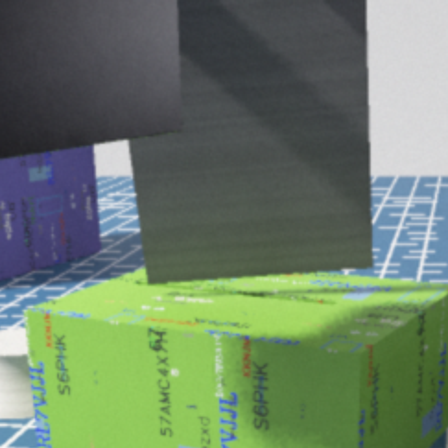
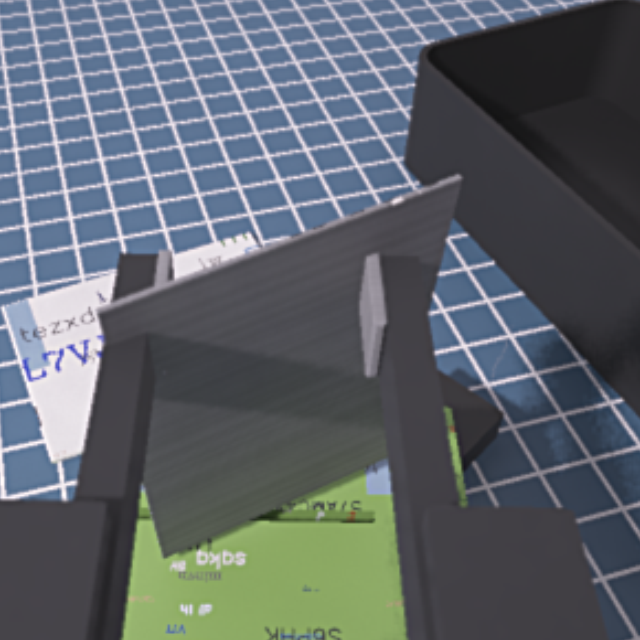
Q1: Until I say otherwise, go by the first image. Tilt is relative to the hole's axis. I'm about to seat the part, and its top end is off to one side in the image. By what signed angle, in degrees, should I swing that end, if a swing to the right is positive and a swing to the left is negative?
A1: 3.9°
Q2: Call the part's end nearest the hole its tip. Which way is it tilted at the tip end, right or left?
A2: right
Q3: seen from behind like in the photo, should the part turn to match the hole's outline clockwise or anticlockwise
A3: clockwise
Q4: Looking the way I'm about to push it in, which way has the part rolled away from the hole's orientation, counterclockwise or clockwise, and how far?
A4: Counterclockwise, 26.1°.
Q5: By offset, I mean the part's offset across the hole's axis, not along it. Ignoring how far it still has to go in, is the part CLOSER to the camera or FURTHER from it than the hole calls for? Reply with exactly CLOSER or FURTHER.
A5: CLOSER
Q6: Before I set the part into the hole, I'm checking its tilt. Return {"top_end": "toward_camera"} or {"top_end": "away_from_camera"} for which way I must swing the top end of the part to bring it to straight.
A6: {"top_end": "away_from_camera"}
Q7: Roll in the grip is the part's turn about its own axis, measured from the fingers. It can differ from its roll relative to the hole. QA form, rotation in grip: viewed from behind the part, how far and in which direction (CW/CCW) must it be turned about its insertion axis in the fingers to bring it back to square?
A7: 26.1° CW
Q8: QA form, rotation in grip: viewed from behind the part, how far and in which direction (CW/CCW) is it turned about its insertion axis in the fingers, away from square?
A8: 26.1° CCW
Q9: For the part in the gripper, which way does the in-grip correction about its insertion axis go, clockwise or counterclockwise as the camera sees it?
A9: clockwise
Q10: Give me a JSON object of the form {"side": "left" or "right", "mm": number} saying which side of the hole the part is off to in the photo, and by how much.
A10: {"side": "right", "mm": 7.0}
